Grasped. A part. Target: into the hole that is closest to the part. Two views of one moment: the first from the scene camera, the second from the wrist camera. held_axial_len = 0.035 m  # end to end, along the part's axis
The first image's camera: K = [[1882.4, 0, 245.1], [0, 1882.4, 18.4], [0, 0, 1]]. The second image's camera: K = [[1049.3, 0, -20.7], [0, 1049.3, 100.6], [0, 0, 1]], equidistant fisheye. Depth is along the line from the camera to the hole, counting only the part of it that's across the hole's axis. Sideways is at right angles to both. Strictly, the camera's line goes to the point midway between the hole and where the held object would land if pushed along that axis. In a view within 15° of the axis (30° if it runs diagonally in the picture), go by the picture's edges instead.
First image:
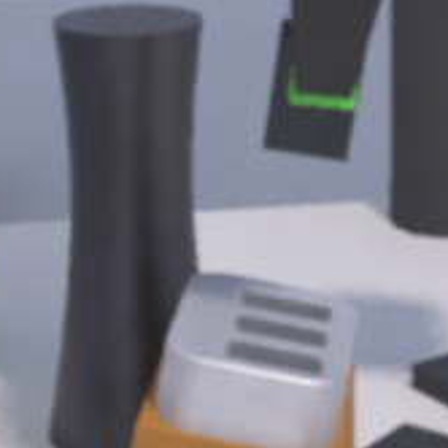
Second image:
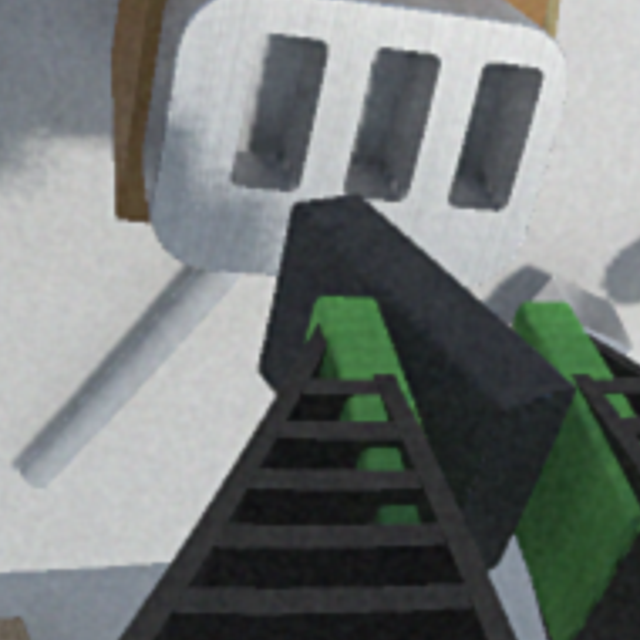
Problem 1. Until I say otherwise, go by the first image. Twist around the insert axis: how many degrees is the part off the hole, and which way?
3°, counterclockwise

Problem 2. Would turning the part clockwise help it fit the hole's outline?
Yes.

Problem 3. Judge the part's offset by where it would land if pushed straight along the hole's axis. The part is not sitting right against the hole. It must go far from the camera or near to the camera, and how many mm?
Near to the camera, by 4.2 mm.

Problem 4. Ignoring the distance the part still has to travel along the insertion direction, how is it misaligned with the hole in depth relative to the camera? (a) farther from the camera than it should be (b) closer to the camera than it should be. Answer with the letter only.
a

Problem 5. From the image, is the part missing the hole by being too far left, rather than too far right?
Yes

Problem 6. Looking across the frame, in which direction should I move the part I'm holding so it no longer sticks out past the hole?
To the right.

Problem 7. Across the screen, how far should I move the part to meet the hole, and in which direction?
2.9 mm to the right

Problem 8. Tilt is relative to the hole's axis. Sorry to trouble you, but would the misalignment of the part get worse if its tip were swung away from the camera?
Yes
